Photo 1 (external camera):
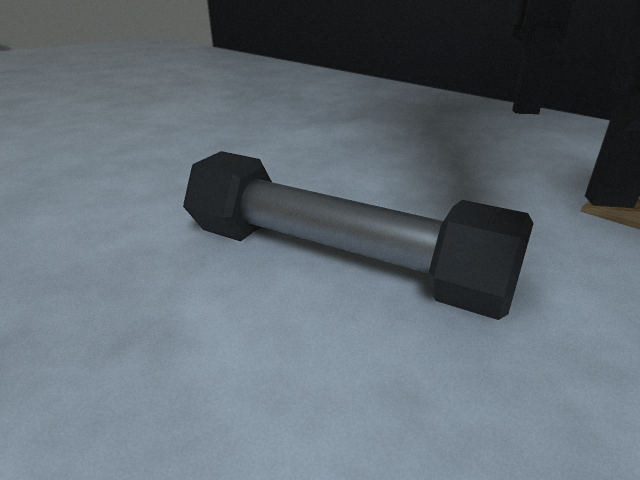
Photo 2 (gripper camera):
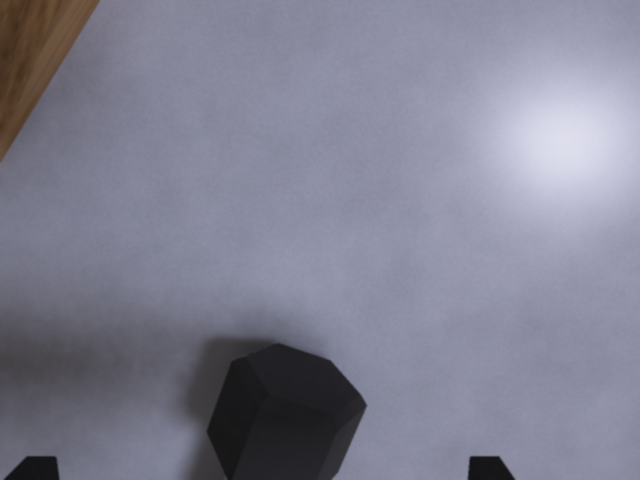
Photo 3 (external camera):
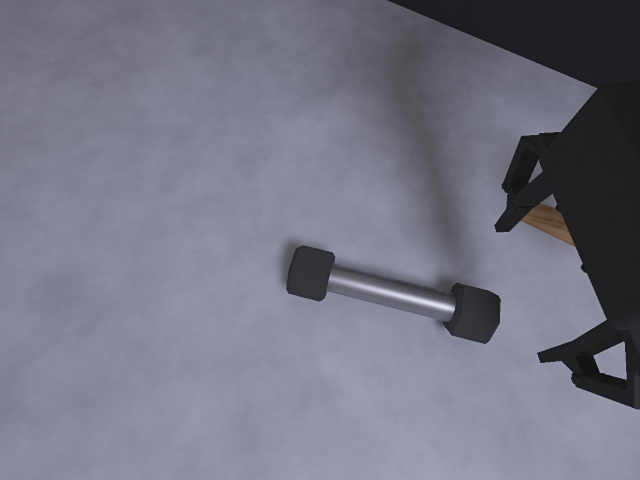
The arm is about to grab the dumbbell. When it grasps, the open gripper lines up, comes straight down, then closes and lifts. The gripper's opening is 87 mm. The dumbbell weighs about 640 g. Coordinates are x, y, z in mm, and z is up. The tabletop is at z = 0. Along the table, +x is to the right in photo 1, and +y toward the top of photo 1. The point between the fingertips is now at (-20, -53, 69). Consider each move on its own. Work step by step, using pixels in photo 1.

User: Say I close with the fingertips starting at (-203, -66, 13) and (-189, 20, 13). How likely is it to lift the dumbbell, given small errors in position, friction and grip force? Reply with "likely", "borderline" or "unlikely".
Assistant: Open fingertips: (77, 293) and (174, 200)
Their height above the table: 13 mm
Way in: clear.
Between the pads: nothing. They close 9 mm to the side of it.
Answer: unlikely

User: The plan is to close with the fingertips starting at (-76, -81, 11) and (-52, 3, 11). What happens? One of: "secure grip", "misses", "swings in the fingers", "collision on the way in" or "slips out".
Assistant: Open fingertips: (401, 321) and (421, 216)
Their height above the table: 11 mm
Way in: clear.
The fingers overlap it by 21 mm from their tips.
Width at the pads: 26 mm
Once gripped, the pads press on it about 15° from head-on.
Weight: about 640 g
Center of mass: (339, 222), 38 mm horizontally from the middle of where it's gripped
That's more twist than the pads can resist.
Answer: swings in the fingers

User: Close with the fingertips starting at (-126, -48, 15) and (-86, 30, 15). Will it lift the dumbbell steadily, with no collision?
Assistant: Open fingertips: (273, 264) and (353, 190)
Their height above the table: 15 mm
Way in: clear.
The fingers overlap it by 17 mm from their tips.
Width at the pads: 24 mm
Once gripped, the pads press on it head-on.
Weight: about 640 g
Center of mass: (339, 222), 13 mm horizontally from the middle of where it's gripped
The pads can hold that.
Answer: Yes
